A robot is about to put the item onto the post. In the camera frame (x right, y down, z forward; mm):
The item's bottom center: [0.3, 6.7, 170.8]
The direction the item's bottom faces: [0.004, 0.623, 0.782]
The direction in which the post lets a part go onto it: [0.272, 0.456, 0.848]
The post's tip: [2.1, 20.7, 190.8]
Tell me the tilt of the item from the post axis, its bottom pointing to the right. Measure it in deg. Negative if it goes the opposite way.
-15
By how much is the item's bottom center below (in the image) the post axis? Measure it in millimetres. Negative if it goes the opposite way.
-3
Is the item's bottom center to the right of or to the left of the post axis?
Right
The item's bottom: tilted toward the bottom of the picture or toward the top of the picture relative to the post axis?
Down
